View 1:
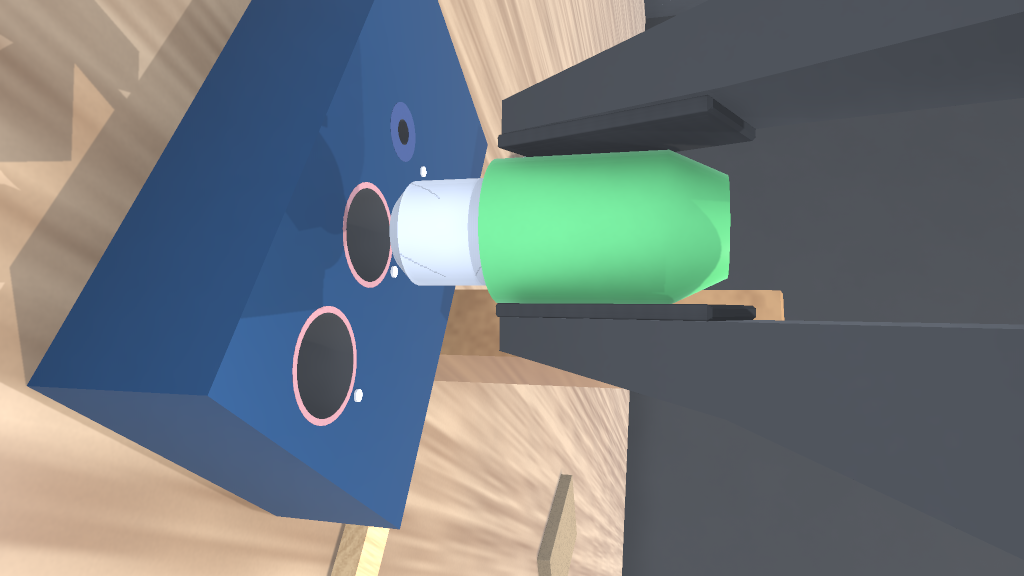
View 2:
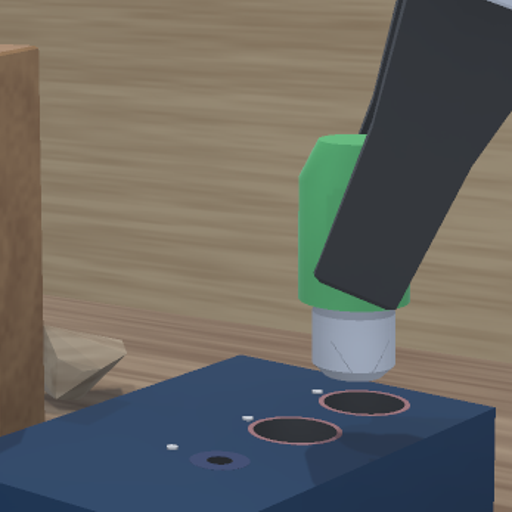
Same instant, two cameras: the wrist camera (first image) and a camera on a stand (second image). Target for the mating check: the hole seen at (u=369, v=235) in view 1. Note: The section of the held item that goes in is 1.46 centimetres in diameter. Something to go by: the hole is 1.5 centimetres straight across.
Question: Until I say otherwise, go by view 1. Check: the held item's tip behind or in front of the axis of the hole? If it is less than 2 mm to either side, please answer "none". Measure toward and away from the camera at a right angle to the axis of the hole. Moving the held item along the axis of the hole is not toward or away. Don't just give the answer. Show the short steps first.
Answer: View 1: tip at [405, 233], hole at [369, 235]
View 2: tip at [353, 373], hole at [295, 430]
Let g be the gap along the axis, d the offset away from view 1's camera, and s the offset downward in view 1
s ≈ -0.1 mm
In view 1 it looks 5.0 mm out along the axis: 0.89 g + 0.46 d = 5.0
In view 2 it looks 10.2 mm across the axis (right is positive): -1.0 d - 0.08 s = 10.2
Solving: g = 10.9 mm, d = -10.2 mm
Answer: In front
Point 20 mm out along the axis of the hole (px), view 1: [488, 232]
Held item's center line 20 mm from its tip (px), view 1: [543, 230]
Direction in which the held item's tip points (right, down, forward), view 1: [-0.96, 0.00, 0.27]
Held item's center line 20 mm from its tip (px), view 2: [353, 266]
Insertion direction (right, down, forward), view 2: [0.03, 0.99, 0.14]
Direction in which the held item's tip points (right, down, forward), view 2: [0.03, 0.99, 0.14]
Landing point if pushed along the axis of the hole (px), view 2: [352, 431]
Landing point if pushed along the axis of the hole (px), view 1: [336, 235]
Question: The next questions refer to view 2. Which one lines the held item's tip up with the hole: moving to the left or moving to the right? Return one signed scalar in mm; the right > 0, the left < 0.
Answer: -10.2
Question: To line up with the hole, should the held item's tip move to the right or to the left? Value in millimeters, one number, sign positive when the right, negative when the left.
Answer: -10.2
